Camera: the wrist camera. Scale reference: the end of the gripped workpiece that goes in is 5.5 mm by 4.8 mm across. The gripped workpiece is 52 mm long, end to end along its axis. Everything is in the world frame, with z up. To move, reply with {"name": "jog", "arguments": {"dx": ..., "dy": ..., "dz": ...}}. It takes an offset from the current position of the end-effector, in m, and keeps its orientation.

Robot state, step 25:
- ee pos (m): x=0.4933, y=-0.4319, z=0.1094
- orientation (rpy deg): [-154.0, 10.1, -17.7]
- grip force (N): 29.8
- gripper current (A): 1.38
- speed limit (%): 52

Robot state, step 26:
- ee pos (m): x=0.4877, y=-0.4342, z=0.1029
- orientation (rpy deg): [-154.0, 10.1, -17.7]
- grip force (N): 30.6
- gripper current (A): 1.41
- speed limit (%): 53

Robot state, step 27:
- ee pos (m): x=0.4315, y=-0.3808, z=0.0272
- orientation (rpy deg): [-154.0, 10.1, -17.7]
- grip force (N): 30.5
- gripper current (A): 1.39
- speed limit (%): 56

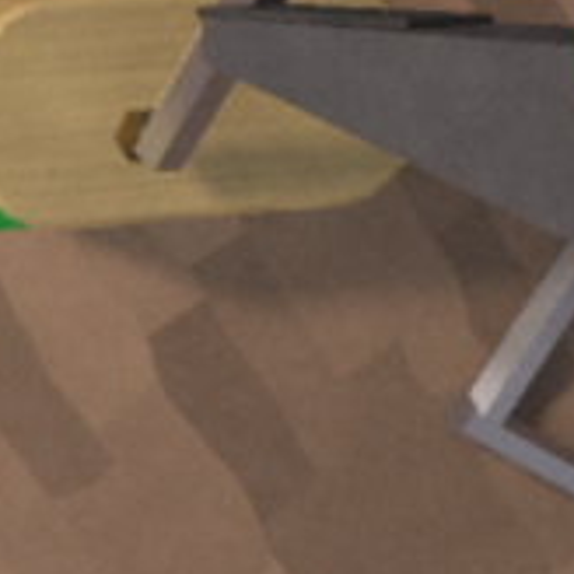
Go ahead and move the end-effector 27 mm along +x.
{"name": "jog", "arguments": {"dx": 0.0270, "dy": 0.0000, "dz": 0.0000}}
